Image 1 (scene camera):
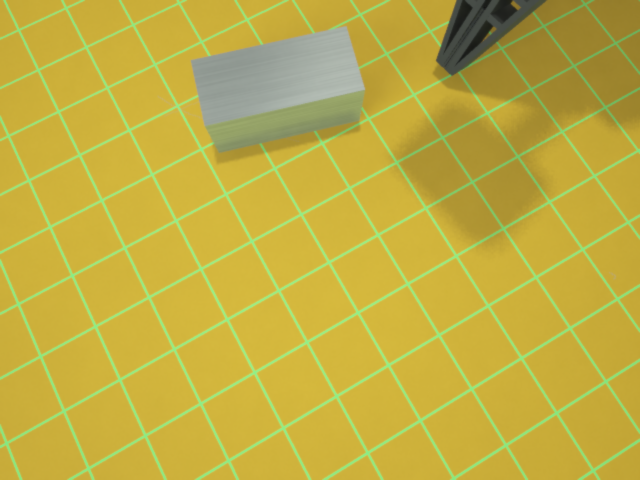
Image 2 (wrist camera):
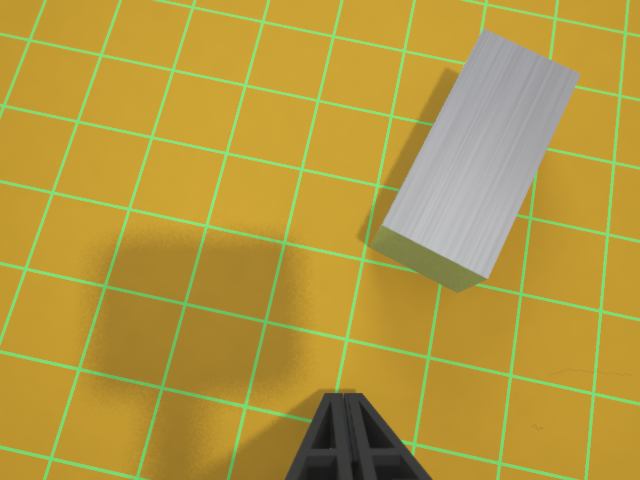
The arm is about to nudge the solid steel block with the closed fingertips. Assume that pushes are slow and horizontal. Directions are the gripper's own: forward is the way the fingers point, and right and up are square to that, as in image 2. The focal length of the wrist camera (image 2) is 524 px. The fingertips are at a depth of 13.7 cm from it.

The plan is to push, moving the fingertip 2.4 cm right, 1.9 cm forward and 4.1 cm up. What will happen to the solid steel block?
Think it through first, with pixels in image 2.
The push goes from (343, 415) to (424, 246).
In image 2, it goes mostly up.
The center of mass is at (470, 164). Projected to the push's height, it's at (462, 174).
The push's line passes through the center of mass.
Pushing up, through the center of mass, slides it with almost no turn.
Answer: It slides along with almost no turn.
